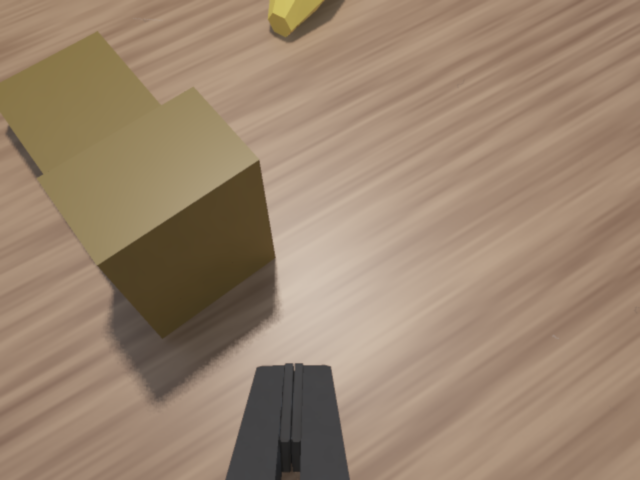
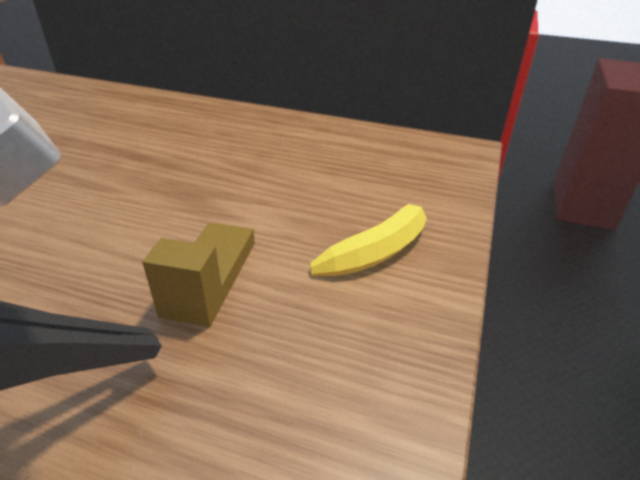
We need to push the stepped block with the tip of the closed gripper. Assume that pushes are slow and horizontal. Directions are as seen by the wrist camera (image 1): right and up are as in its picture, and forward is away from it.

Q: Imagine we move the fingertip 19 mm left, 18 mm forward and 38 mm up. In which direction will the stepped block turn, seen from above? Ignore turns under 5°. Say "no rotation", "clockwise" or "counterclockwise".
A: counterclockwise
